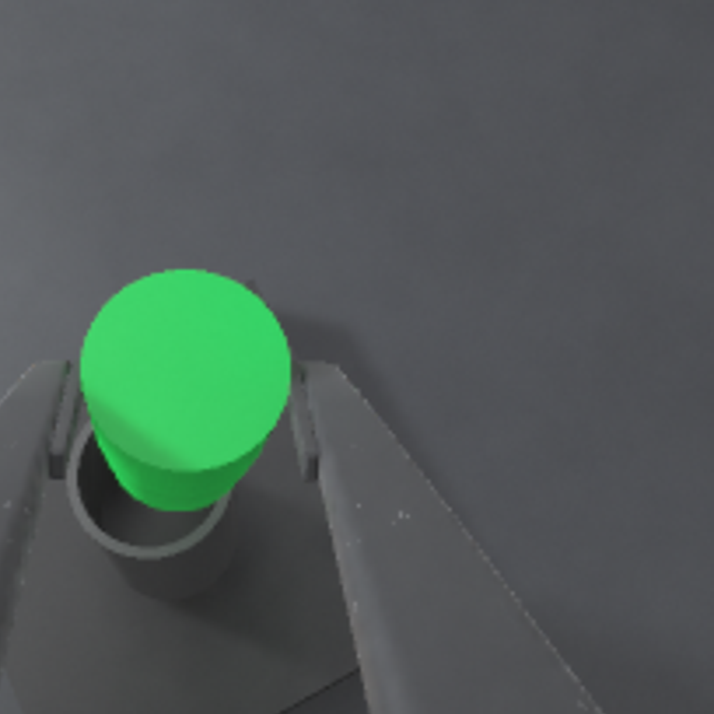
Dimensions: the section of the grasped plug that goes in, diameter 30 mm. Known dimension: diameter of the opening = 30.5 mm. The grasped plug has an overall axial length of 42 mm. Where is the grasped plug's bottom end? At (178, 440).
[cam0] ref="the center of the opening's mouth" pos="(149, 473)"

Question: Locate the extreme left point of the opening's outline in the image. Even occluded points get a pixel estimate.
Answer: (77, 473)

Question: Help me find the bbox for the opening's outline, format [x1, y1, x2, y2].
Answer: [77, 402, 222, 547]

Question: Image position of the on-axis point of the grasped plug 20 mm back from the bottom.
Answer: (181, 409)

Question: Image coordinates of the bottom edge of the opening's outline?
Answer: (148, 547)

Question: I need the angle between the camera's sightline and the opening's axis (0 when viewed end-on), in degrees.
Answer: 13.8°

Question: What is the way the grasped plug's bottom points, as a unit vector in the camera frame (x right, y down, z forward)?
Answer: [-0.06, 0.43, 0.90]

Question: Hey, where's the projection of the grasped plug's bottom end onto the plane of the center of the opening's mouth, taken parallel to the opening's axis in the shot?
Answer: (188, 482)

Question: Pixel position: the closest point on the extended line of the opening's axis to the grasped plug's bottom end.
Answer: (134, 430)

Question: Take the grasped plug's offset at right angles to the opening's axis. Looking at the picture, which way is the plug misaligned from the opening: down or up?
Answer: Down

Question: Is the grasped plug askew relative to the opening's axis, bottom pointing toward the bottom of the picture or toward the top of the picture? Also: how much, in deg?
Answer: Down, 0.8°

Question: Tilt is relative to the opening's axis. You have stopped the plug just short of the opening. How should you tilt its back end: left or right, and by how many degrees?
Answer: Left, 5.1°

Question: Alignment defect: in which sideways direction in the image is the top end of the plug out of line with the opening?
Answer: Right
